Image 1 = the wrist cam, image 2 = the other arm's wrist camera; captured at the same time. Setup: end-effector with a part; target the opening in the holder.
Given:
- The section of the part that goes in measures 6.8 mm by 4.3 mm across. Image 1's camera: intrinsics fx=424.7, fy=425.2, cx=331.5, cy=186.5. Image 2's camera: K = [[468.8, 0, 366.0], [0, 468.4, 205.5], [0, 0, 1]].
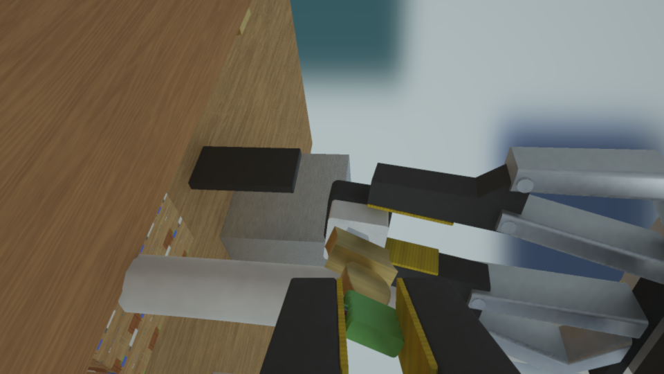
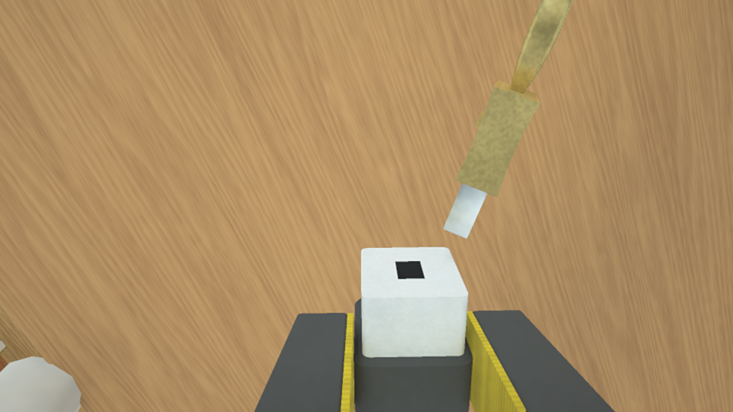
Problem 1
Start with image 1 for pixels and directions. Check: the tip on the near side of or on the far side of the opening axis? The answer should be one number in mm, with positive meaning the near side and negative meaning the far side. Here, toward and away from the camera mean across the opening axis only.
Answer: 8

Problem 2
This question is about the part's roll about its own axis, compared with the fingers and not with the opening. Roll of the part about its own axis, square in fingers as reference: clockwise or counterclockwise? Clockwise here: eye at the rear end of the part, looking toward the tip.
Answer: Clockwise

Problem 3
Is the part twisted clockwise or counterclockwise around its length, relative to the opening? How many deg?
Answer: 18 degrees clockwise

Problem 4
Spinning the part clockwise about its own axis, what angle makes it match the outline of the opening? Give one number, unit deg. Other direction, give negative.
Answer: -18

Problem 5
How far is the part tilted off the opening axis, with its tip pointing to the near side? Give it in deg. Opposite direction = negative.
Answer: -18

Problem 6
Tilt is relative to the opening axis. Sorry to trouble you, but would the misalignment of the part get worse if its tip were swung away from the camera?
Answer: Yes

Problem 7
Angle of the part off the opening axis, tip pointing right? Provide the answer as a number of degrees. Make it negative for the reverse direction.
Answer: -6
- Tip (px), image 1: (354, 236)
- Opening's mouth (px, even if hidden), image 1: (355, 243)
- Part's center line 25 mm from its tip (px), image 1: (361, 269)
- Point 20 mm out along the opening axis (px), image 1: (350, 284)
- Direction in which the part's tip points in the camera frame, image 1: [-0.01, -0.21, 0.98]
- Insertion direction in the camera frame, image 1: [0.11, -0.49, 0.86]
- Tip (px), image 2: (457, 227)
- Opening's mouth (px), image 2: (409, 269)
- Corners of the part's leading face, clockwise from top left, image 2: (448, 216), (470, 225), (466, 239), (442, 229)
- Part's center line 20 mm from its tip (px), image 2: (503, 121)
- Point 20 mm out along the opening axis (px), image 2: (411, 162)
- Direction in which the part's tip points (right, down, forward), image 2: [-0.30, 0.88, 0.38]
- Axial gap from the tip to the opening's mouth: 8 mm
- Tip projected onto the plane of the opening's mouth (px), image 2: (454, 267)
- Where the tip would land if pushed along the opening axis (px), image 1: (356, 222)

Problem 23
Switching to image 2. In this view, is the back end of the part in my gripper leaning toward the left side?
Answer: No
